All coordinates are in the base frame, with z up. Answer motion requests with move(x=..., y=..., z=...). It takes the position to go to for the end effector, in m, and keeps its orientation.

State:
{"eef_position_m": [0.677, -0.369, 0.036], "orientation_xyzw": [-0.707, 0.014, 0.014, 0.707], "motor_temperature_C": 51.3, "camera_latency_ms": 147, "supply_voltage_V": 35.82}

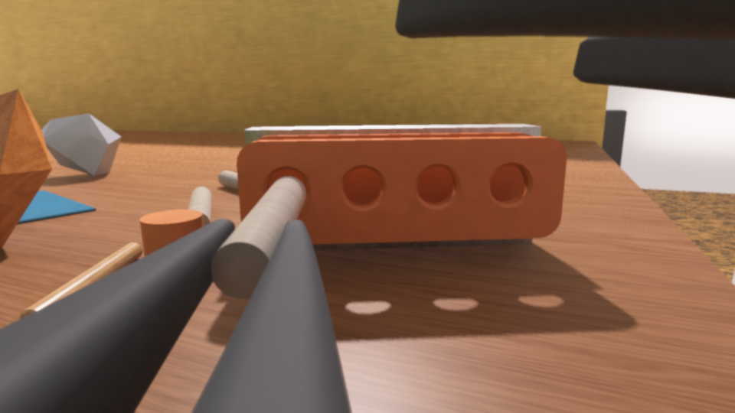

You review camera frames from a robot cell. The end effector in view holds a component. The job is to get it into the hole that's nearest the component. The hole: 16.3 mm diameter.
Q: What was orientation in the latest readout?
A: [-0.707, 0.014, 0.014, 0.707]
